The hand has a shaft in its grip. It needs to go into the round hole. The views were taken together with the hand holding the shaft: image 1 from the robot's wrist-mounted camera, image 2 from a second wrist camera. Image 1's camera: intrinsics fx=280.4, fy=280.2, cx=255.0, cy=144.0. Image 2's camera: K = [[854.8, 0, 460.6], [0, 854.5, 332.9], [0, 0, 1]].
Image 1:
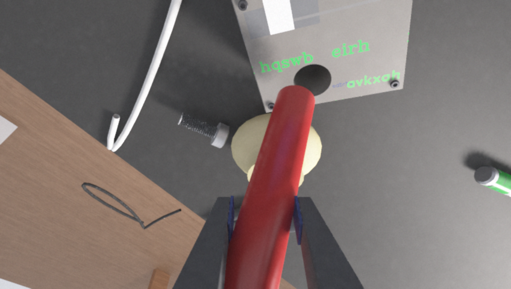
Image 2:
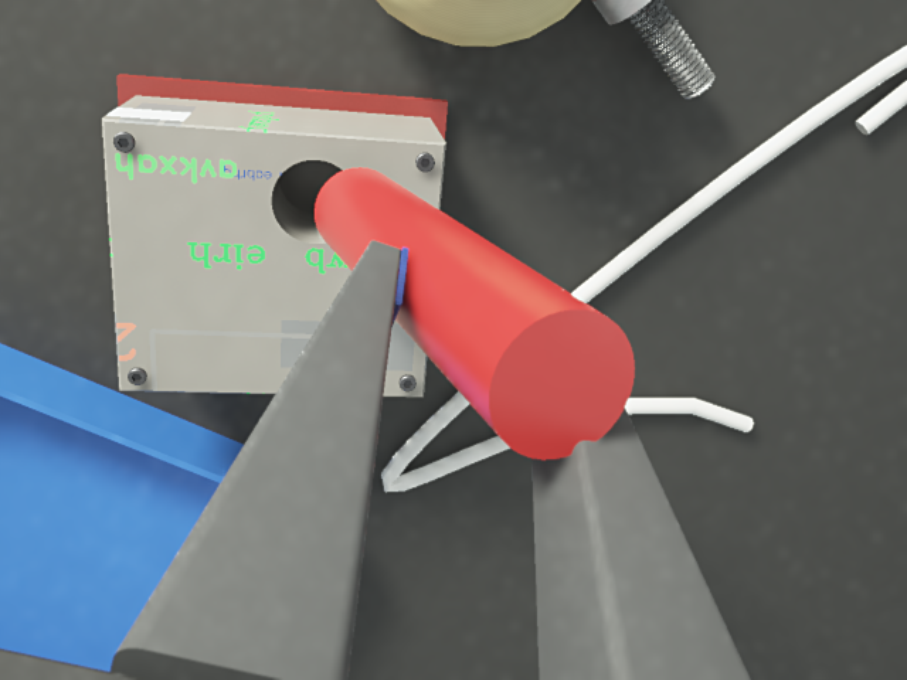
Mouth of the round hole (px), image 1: (312, 81)
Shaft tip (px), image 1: (295, 100)
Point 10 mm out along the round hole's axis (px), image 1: (313, 90)
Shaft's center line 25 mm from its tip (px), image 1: (288, 129)
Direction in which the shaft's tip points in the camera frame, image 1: [0.26, -0.76, 0.60]
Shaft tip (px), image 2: (358, 212)
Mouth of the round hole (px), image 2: (315, 202)
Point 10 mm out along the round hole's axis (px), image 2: (314, 212)
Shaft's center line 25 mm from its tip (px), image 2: (385, 234)
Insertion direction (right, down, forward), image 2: [-0.14, -0.39, 0.91]
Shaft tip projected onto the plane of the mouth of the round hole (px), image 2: (357, 198)
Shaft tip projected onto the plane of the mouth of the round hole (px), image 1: (294, 87)

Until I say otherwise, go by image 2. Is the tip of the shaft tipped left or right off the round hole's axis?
Left

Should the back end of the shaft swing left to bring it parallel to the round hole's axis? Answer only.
Yes

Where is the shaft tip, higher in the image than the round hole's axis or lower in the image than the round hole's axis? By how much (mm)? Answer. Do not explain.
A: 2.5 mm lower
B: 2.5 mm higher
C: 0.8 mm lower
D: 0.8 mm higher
D

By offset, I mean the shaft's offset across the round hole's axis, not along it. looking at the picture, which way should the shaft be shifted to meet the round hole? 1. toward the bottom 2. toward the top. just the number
1

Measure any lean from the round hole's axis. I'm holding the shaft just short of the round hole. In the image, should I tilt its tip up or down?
Up
